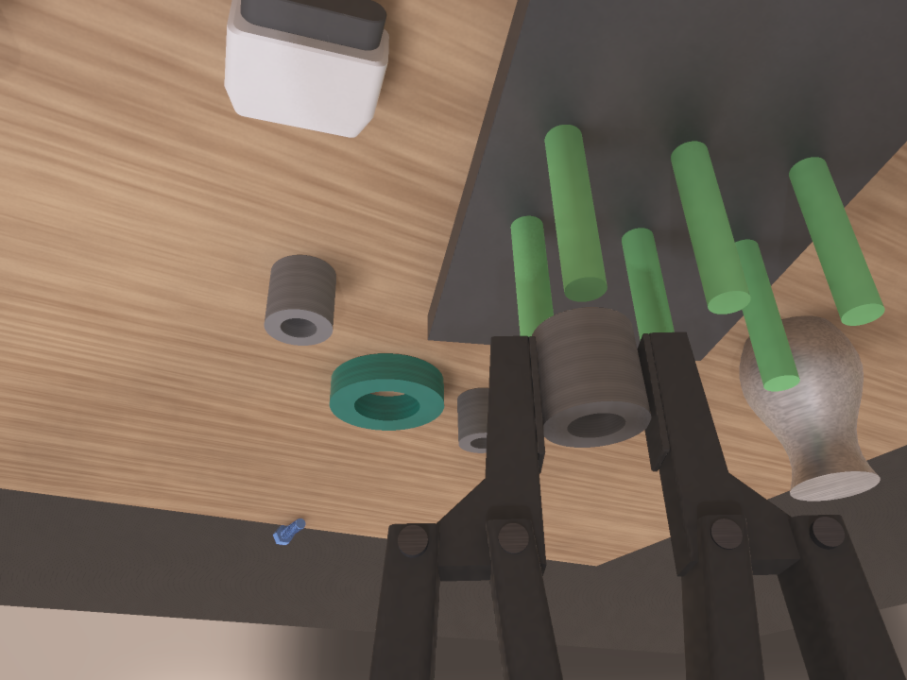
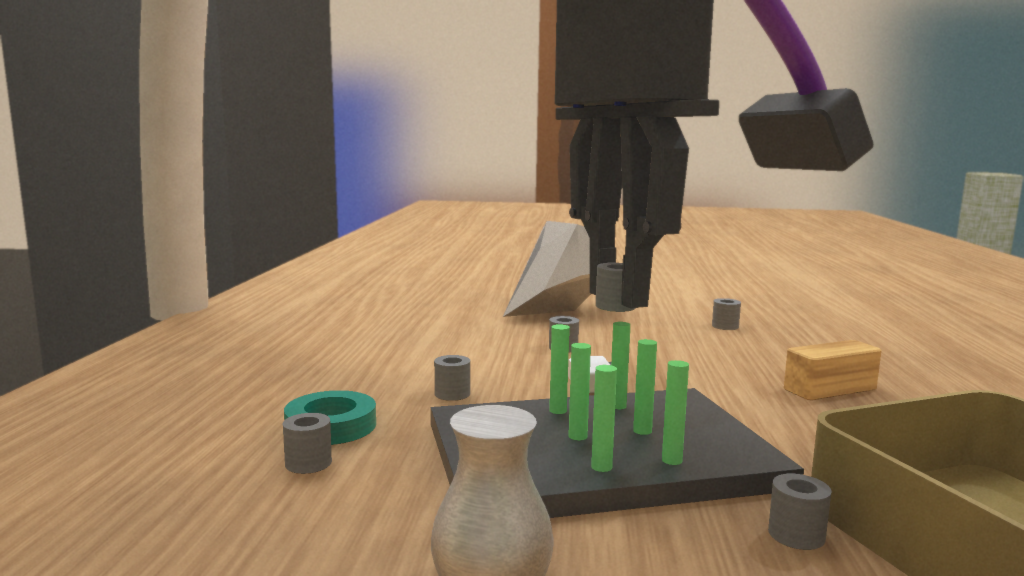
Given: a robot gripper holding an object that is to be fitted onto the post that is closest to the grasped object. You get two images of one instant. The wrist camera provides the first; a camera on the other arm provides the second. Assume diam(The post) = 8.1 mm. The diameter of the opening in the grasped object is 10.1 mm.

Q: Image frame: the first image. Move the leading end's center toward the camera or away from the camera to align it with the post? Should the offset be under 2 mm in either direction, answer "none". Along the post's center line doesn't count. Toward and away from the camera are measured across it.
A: toward
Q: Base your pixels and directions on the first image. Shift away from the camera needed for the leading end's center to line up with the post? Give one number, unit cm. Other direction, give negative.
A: -0.25
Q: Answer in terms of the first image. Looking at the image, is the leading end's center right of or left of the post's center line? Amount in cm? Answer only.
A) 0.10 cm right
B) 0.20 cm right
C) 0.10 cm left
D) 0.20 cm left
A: D
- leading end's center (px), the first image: (581, 334)
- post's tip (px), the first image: (585, 289)
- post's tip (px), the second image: (621, 323)
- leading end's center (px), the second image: (615, 306)
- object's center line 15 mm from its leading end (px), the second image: (617, 274)
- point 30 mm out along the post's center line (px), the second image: (624, 260)
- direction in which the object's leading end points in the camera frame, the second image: [-0.02, 0.97, 0.24]
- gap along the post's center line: 0.82 cm
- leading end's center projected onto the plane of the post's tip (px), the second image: (614, 323)
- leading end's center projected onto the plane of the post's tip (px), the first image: (576, 298)
